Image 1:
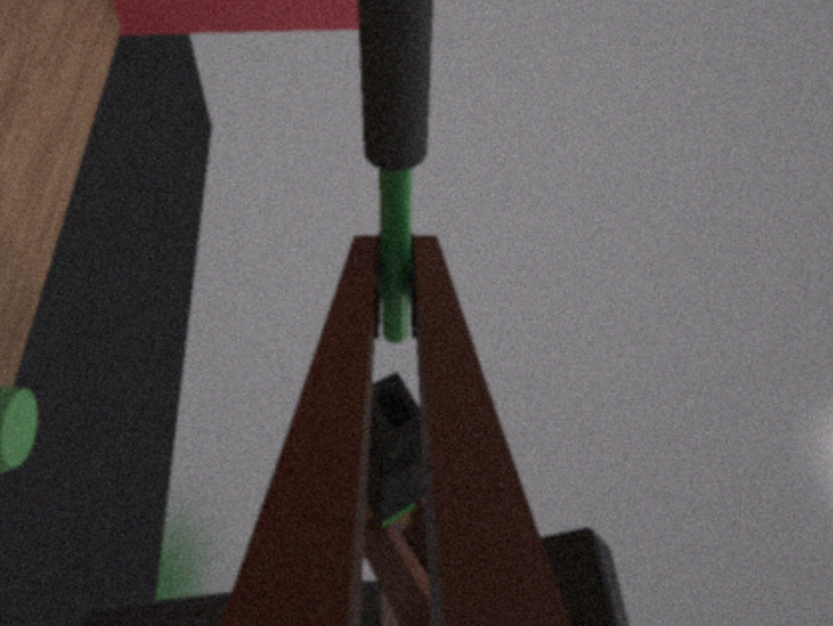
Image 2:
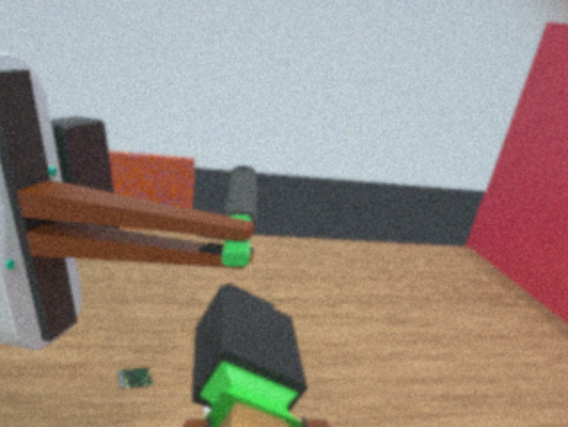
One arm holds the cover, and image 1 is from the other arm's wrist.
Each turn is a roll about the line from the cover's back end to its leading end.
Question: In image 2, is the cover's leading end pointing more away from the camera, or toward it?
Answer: Away
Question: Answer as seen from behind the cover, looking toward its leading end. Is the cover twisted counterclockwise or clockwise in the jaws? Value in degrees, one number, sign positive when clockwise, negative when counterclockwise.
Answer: 30
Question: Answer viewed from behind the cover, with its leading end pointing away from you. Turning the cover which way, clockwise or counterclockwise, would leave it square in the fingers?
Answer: Counterclockwise
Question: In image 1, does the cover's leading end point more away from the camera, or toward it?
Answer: Toward
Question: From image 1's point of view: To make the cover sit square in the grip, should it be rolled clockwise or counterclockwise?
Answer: Clockwise
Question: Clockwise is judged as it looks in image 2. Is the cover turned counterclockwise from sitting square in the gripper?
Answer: No
